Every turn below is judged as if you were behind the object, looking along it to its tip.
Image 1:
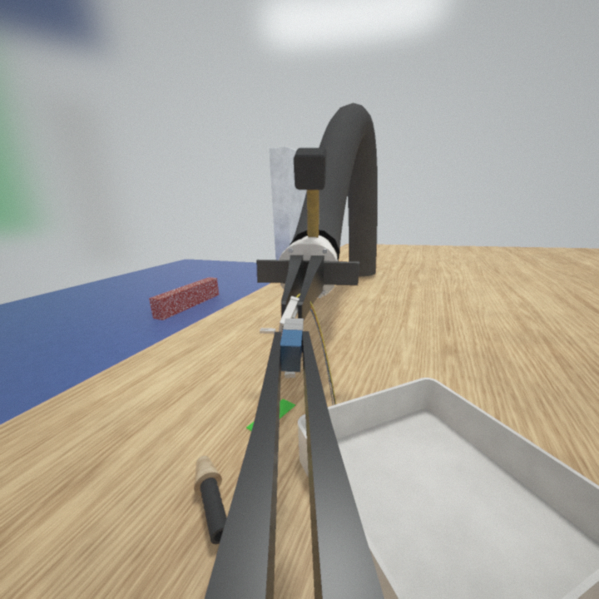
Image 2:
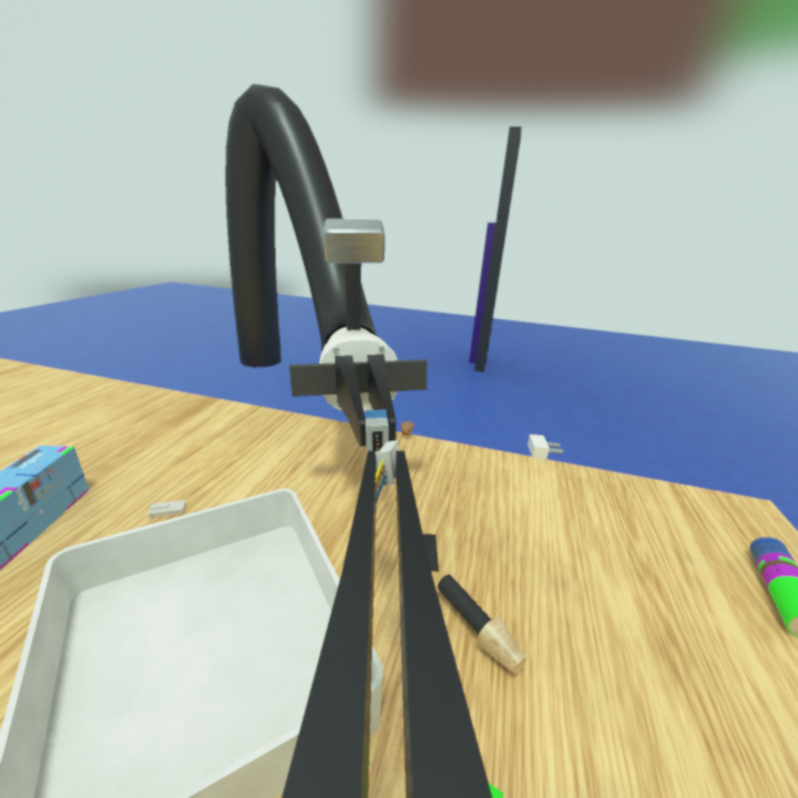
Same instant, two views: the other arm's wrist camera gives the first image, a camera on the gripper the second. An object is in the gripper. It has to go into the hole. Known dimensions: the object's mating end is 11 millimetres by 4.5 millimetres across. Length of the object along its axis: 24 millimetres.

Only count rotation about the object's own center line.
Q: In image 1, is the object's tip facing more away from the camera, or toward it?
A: toward
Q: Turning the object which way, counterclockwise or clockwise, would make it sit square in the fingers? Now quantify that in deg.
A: clockwise, 10°
